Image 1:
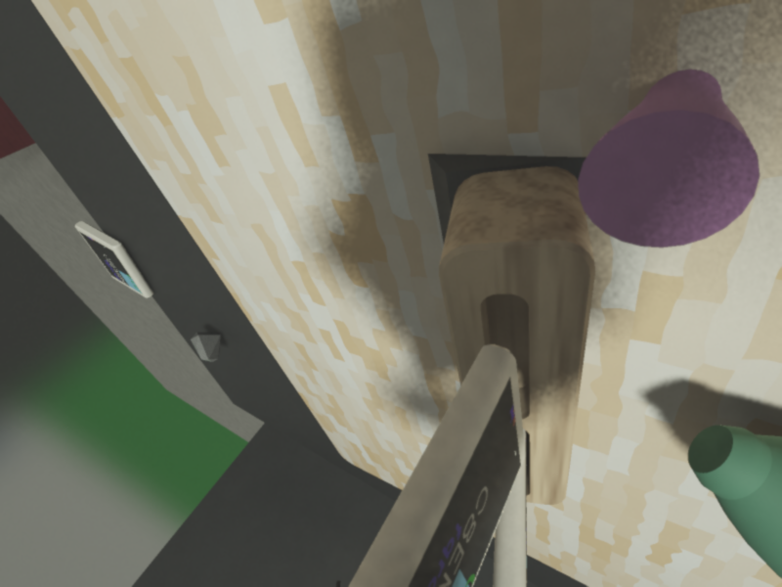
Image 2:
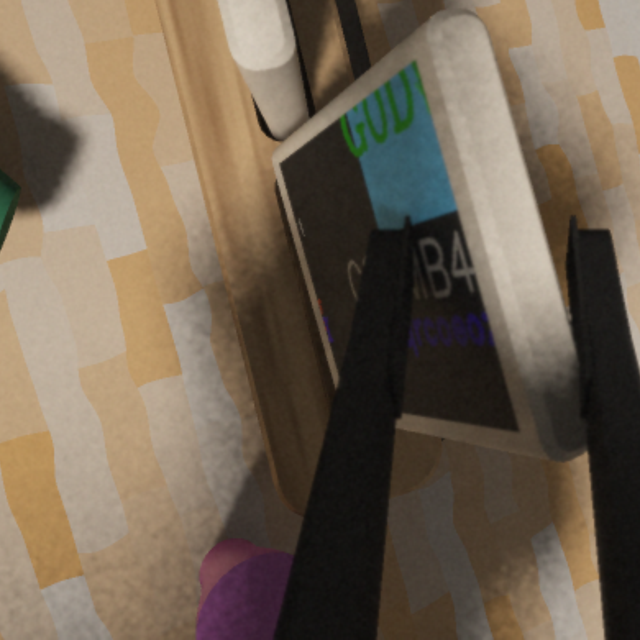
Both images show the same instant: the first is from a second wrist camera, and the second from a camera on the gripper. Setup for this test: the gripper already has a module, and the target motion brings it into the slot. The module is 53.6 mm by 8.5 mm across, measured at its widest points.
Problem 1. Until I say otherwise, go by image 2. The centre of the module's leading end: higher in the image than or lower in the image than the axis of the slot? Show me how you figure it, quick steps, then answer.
Leading end at (325, 279), slot at (331, 298)
Gap along the axis ≈ 9.8 mm
Pushed straight in, it lands at (326, 278)
Its miss has a component of 20.5 px up in the image
Scale that way ≈ 4.96 px/mm
Offset = 20.5 / 4.96 = 4.1 mm
=> Higher
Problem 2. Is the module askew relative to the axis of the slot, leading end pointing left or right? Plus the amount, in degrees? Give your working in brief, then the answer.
Leading end at (325, 279)
50 mm back along its center line: (446, 250)
If it were straight, that would be at (321, 292)
The difference has a component of 126.3 px right
At about 7.75 px/mm, that's 126.3 / 7.75 = 16.3 mm
Its rear end leans asin(16.3 / 50) = 19° that way, so its leading end points left
=> Left, 19°
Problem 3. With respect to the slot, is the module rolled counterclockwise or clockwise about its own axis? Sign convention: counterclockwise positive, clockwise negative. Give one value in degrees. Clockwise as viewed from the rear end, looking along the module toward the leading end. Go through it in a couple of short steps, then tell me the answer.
Across its leading end, its midline runs from (289, 150) to (361, 408)
Matched to the slot, that would run from (293, 149) to (358, 410)
So it's rolled about 2° counterclockwise
=> 2
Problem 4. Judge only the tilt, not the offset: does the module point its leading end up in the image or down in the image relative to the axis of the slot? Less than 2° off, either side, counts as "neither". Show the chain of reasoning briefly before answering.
Leading end at (325, 279)
50 mm back along its center line: (446, 250)
If it were straight, that would be at (321, 292)
The difference has a component of 41.3 px up in the image
At about 7.71 px/mm, that's 41.3 / 7.71 = 5.4 mm
Its rear end leans asin(5.4 / 50) = 6° that way, so its leading end points down in the image
=> Down
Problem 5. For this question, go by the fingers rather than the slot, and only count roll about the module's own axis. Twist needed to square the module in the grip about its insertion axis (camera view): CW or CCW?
CW
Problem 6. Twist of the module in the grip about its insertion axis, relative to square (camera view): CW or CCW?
CCW
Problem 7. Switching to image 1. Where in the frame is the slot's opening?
(507, 366)
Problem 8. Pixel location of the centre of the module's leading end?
(507, 405)
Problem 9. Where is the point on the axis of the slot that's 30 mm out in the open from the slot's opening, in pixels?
(504, 471)
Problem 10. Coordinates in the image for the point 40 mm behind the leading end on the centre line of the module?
(439, 552)
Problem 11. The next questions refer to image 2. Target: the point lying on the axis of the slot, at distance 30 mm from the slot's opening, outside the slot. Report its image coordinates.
(331, 308)
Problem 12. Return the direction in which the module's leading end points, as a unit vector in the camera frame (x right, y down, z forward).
[-0.51, 0.14, 0.85]
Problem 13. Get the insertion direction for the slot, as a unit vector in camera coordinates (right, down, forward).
[-0.20, 0.04, 0.98]
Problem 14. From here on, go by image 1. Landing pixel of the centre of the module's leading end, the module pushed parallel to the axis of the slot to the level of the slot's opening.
(508, 375)
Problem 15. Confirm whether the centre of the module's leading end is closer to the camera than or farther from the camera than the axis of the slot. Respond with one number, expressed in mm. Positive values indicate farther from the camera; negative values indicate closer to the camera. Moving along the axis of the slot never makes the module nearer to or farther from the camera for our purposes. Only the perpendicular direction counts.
4.3
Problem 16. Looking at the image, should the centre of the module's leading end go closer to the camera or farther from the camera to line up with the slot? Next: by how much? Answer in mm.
Closer, 4.3 mm
